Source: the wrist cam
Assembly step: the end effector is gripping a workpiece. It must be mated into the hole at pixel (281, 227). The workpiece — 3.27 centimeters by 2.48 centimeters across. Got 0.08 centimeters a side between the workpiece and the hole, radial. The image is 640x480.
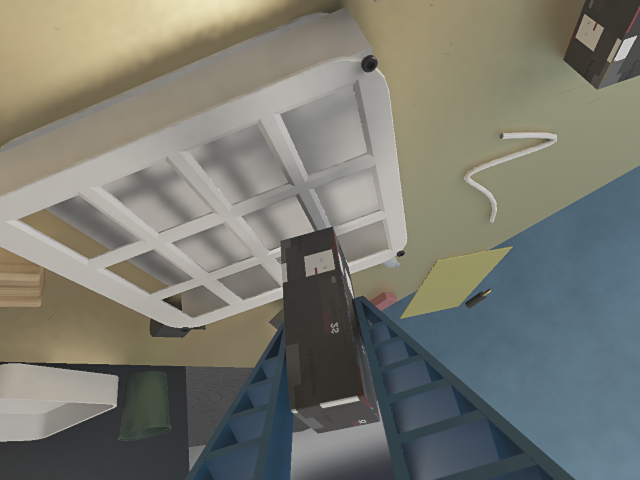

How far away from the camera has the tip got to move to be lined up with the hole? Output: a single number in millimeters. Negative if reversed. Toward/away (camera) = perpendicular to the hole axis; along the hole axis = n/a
-8.1
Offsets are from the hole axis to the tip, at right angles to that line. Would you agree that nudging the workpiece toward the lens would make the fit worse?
No
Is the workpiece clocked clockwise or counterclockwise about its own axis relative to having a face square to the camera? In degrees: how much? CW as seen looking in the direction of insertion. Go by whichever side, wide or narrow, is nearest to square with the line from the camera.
11° counterclockwise
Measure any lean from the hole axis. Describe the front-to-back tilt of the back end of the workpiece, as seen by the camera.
Leaning toward the camera
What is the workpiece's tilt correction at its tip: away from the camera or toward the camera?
The tip needs 8° toward the camera.
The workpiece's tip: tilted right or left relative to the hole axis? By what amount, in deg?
7° right
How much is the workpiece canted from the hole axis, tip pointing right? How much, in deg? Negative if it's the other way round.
7
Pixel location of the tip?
[316, 254]
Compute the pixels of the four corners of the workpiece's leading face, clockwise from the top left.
[280, 240], [332, 225], [348, 266], [302, 278]
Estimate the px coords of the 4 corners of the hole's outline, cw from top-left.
[240, 218], [295, 197], [316, 235], [269, 252]
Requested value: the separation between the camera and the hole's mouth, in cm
17.7 cm
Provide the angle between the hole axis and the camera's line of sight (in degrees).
54
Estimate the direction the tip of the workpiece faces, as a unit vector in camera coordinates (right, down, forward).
[-0.11, -0.73, 0.67]
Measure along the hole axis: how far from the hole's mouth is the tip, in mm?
14.7 mm
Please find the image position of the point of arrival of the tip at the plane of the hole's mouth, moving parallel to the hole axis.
[309, 229]
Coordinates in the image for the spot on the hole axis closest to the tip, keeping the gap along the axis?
[287, 252]
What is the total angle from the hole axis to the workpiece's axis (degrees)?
11
